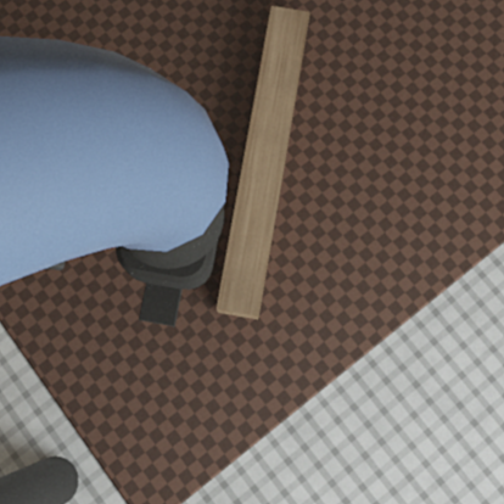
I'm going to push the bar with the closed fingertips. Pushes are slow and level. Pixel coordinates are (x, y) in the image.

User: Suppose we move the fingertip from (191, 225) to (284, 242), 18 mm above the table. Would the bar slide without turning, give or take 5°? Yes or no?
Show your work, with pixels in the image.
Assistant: In the image, it goes mostly right.
The center of mass is at (264, 159).
The push's line passes below the center of mass.
Pushing right, below the center of mass, turns it counterclockwise.
Answer: No
